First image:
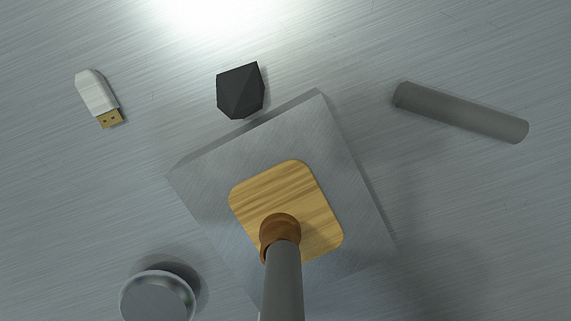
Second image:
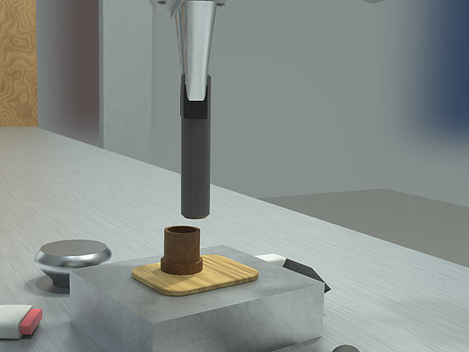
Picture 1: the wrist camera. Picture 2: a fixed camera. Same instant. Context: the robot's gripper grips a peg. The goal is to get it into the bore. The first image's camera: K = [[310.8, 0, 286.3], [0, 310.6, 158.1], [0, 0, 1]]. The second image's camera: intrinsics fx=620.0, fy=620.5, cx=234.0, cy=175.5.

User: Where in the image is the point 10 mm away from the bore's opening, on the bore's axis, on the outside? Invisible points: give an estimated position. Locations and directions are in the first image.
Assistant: (279, 266)
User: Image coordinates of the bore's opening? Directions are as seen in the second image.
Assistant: (182, 229)
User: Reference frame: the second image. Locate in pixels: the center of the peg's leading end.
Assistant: (195, 216)
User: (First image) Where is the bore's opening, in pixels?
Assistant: (279, 255)
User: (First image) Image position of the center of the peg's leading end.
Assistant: (283, 252)
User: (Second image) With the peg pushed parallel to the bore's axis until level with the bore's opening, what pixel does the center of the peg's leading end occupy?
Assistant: (195, 230)
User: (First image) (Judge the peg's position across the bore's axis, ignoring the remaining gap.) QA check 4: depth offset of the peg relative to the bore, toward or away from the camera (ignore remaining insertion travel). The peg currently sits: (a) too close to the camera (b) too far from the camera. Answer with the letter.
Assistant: a
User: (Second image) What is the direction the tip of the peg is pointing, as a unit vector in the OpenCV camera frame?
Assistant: [-0.01, 0.99, 0.15]
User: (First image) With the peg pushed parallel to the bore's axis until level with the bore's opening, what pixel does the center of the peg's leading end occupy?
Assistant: (283, 243)
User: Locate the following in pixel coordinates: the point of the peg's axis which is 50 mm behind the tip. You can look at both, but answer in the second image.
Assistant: (195, 135)
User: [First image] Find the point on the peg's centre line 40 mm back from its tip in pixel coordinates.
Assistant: (282, 313)
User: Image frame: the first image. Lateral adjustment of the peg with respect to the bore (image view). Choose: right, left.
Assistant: Left
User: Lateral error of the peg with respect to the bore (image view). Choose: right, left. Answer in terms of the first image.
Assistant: Right
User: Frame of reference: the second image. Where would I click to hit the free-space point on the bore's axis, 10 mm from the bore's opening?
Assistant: (182, 213)
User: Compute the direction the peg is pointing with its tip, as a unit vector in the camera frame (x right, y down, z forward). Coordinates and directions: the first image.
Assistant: [0.00, -0.33, 0.94]
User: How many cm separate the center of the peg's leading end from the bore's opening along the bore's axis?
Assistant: 0.85 cm
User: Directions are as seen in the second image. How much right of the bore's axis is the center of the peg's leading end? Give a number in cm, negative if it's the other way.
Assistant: +0.79
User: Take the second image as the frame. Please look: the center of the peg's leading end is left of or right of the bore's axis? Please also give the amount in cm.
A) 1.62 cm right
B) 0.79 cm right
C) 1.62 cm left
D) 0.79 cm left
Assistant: B
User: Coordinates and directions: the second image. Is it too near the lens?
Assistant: Yes
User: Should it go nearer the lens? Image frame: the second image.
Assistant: No
